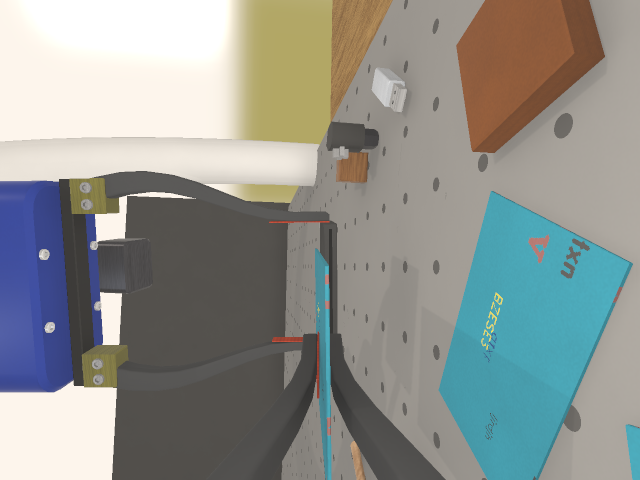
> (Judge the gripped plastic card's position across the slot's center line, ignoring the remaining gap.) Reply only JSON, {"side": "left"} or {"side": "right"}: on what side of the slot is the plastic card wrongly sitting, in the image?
{"side": "left"}

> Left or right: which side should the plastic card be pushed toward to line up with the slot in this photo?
right

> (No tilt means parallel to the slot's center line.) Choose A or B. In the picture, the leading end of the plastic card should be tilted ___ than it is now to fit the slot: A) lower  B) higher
B

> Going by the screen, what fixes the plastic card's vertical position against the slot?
Bring it higher

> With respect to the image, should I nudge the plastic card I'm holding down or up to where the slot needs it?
up
